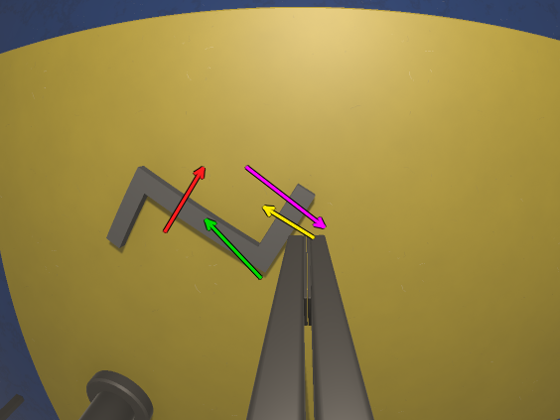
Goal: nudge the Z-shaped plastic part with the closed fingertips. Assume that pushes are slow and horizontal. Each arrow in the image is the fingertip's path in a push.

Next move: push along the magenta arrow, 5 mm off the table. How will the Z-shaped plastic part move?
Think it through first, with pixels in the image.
The push goes from (247, 167) to (323, 226).
In the image, it goes mostly right.
The center of mass is at (200, 218).
The push's line passes above the center of mass.
Pushing right, above the center of mass, turns it clockwise.
Answer: It slides, and turns clockwise by about 15° (seen from above).
